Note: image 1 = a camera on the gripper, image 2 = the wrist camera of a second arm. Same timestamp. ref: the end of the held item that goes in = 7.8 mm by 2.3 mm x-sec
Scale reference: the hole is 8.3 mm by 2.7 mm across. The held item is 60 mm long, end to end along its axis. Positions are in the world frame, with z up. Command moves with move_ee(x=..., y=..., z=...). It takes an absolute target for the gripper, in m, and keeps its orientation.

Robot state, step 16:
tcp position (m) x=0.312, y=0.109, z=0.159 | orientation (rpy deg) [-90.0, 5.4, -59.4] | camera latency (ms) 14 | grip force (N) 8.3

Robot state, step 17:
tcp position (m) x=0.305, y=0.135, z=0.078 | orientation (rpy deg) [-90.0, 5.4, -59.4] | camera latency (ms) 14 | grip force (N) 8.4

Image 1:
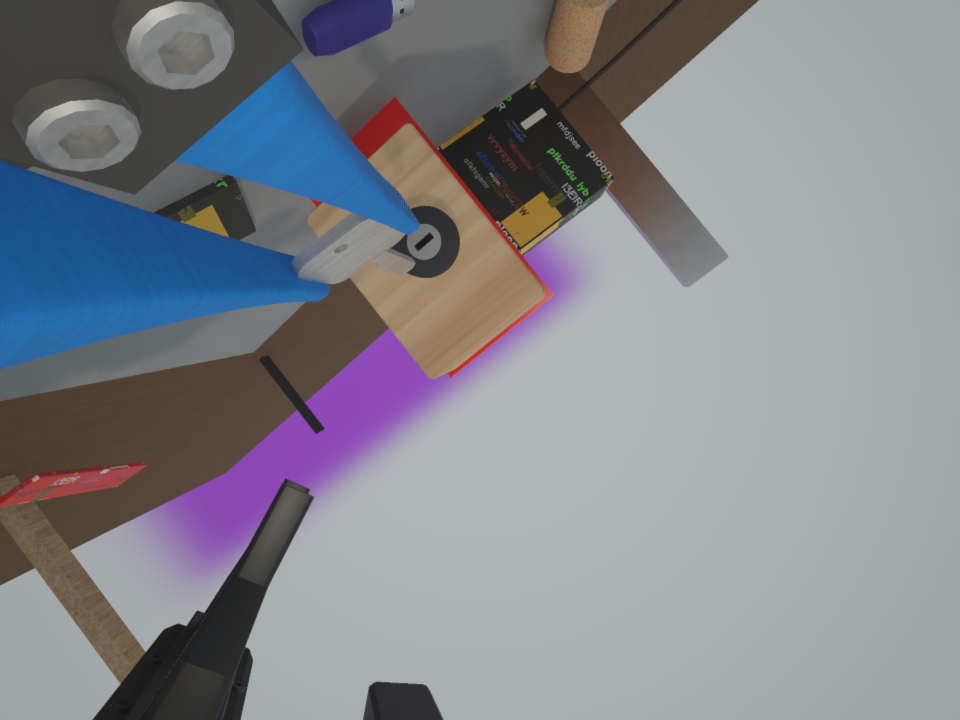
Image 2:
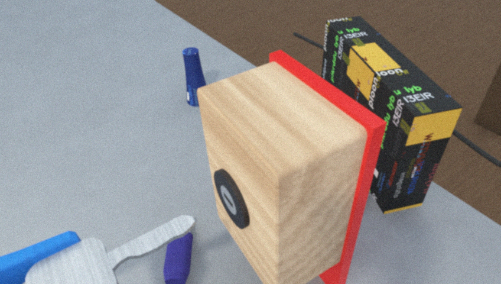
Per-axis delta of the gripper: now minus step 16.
x=-0.007, y=0.026, z=-0.081

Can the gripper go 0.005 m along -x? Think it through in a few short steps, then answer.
Now at x=0.305, y=0.135, z=0.078
Move by x=-0.005, y=0.000, z=0.000
x: 0.305 - 0.005 = 0.300
y: 0.135 + 0.000 = 0.135
z: 0.078 + 0.000 = 0.078
Answer: move_ee(x=0.300, y=0.135, z=0.078)
